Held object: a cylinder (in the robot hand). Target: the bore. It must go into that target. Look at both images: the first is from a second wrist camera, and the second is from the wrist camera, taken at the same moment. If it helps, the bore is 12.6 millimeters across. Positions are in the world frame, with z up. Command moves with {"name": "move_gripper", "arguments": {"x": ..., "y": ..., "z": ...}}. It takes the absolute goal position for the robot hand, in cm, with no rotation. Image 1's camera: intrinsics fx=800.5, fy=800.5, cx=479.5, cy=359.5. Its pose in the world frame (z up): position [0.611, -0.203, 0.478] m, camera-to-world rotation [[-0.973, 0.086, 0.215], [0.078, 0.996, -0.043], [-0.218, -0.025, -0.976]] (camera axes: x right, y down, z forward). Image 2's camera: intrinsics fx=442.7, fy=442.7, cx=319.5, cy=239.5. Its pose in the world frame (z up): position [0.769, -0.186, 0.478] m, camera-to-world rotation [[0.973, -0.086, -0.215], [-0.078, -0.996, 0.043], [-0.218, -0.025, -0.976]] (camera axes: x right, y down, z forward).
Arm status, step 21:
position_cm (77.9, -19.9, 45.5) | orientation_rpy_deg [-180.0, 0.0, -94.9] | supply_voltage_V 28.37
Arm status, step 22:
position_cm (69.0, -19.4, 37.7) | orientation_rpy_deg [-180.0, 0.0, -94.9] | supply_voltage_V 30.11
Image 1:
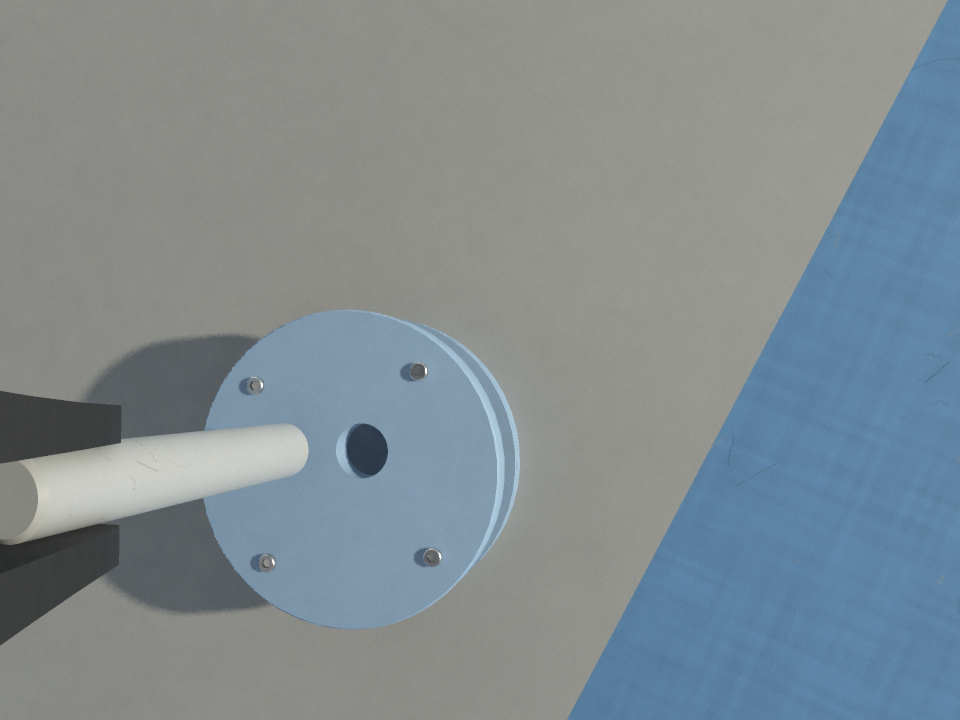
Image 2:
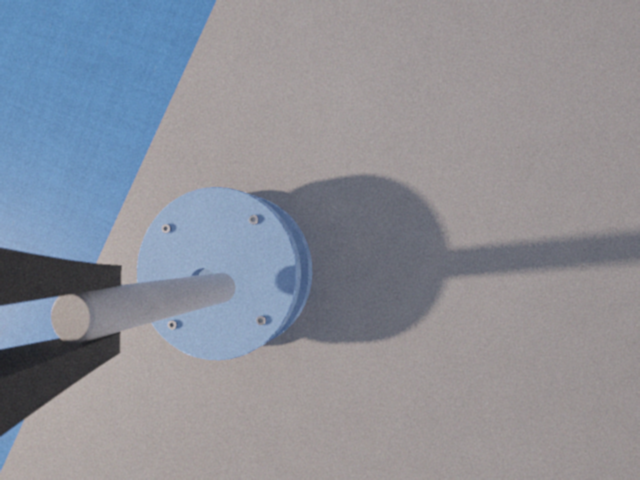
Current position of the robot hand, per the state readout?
(69.0, -19.4, 37.7)
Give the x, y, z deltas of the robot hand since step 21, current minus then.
(-8.9, 0.5, -7.8)
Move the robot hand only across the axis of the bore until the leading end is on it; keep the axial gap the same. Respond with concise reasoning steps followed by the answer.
Now at (69.0, -19.4, 37.7)
Move by (-1.4, 0.2, 0.0)
x: 69.0 - 1.4 = 67.6
y: -19.4 + 0.2 = -19.2
z: 37.7 + 0.0 = 37.7
Final answer: {"name": "move_gripper", "arguments": {"x": 67.6, "y": -19.2, "z": 37.7}}
